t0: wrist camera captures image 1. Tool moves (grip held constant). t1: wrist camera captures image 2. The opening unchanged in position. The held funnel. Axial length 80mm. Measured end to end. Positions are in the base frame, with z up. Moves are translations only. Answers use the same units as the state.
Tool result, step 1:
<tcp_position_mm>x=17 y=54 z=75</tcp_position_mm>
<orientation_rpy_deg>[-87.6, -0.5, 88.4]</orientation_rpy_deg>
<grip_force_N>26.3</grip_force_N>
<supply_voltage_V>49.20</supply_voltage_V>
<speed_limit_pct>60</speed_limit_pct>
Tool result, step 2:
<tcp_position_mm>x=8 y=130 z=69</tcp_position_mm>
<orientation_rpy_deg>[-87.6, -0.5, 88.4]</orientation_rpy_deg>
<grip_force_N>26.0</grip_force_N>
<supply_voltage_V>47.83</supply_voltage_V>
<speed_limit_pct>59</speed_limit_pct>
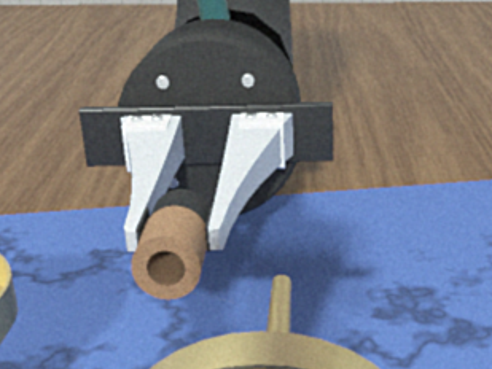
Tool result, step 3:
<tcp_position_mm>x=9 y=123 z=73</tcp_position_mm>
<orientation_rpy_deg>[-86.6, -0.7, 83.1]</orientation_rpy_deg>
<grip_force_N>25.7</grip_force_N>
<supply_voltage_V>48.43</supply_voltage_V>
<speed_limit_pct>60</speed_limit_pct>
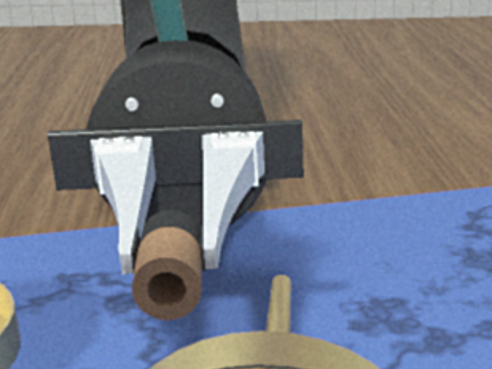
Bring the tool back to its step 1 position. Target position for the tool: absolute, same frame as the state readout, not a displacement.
x=17 y=54 z=75
